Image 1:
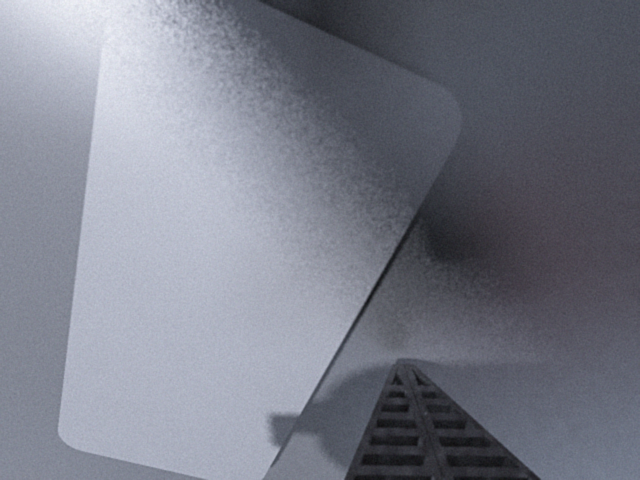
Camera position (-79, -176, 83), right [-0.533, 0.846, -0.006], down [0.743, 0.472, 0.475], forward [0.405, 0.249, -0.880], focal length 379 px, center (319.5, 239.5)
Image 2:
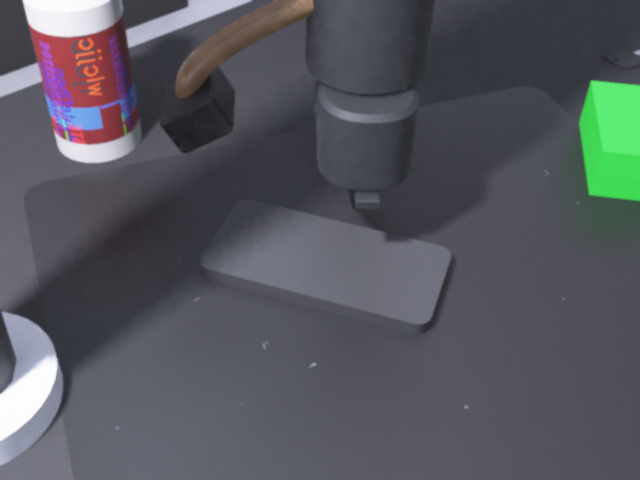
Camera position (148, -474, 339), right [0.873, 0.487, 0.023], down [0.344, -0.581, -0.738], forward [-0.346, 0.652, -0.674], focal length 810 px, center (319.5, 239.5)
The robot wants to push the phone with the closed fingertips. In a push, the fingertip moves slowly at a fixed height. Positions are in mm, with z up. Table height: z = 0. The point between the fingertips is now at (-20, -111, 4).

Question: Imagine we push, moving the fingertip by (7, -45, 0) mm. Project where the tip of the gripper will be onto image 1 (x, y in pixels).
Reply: (253, 321)

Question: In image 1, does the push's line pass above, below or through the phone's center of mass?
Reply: Through it

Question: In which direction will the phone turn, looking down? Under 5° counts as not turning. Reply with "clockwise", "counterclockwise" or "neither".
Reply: neither

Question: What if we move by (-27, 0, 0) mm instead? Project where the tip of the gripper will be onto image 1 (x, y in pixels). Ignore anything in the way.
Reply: (466, 306)
